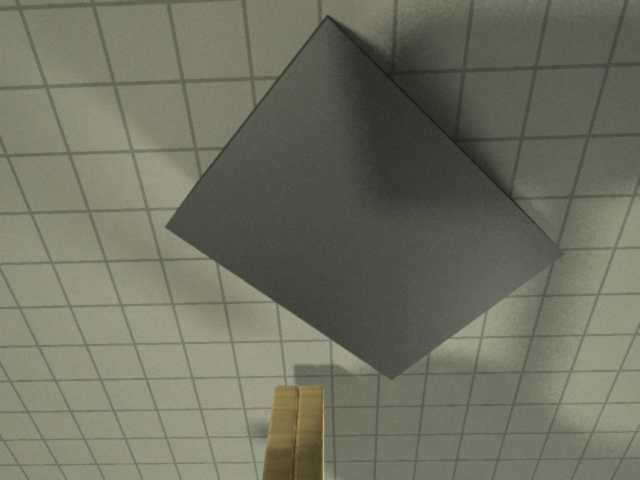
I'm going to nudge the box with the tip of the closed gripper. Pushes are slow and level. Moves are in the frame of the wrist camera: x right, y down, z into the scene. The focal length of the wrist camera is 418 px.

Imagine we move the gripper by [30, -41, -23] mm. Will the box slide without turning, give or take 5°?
No

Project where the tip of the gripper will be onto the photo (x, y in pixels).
[406, 277]

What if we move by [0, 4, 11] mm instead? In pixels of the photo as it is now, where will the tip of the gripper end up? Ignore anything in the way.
[301, 394]

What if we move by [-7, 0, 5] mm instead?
[280, 389]
